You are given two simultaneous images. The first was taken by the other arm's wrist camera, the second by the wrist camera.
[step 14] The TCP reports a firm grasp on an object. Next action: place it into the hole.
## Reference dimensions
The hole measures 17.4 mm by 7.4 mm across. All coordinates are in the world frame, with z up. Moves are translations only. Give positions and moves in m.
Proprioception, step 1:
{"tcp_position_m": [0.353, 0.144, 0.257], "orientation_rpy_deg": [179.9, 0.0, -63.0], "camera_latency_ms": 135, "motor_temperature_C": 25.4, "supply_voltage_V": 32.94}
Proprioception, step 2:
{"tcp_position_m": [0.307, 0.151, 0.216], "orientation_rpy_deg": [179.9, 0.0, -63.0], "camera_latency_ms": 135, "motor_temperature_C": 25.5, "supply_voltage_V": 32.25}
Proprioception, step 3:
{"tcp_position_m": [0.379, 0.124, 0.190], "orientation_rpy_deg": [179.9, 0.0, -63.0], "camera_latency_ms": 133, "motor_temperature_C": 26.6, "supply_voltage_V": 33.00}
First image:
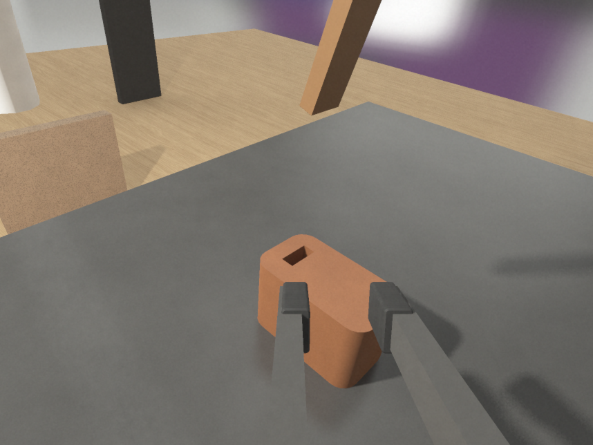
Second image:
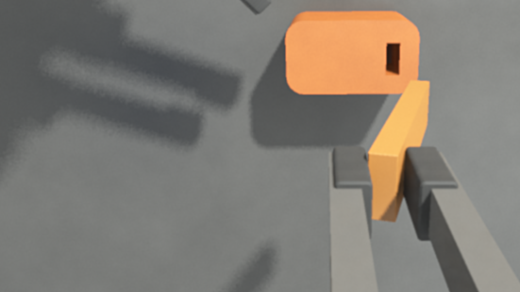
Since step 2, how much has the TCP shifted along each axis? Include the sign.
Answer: [0.072, -0.027, -0.026]

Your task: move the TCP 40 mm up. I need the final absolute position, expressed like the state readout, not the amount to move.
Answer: [0.379, 0.124, 0.230]

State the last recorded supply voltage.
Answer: 33.00 V
